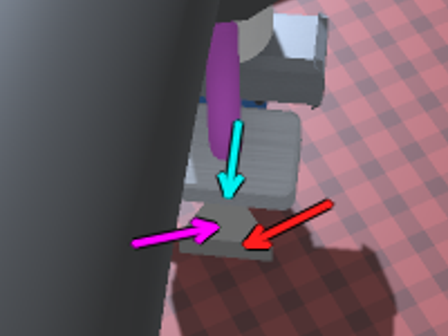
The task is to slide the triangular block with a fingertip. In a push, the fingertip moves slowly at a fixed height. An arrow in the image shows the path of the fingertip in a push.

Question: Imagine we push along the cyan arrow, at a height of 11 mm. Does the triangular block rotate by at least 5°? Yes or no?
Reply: No
